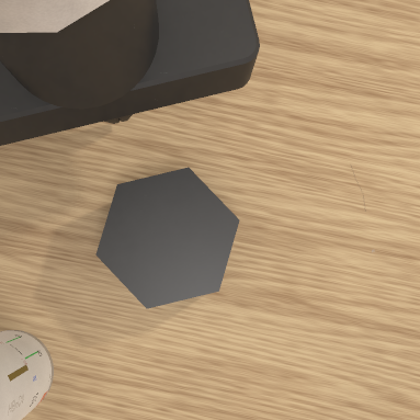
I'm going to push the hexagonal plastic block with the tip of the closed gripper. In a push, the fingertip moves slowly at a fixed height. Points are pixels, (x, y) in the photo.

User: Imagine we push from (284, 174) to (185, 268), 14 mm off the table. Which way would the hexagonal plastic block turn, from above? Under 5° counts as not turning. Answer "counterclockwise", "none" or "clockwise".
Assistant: clockwise
